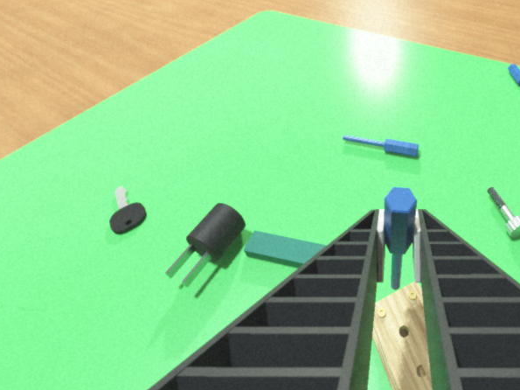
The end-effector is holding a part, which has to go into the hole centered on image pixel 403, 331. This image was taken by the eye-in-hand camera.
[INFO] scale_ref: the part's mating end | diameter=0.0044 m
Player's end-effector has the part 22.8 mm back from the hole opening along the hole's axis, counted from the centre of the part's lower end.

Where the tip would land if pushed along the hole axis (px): (395, 306)
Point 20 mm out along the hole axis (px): (404, 313)
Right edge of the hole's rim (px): (408, 331)
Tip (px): (395, 284)

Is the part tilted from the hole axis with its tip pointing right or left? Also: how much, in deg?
Left, 2°

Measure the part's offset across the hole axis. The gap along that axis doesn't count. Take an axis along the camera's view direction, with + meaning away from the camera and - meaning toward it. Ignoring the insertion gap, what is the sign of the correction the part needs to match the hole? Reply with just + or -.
-

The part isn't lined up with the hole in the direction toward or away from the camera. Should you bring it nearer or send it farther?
Nearer
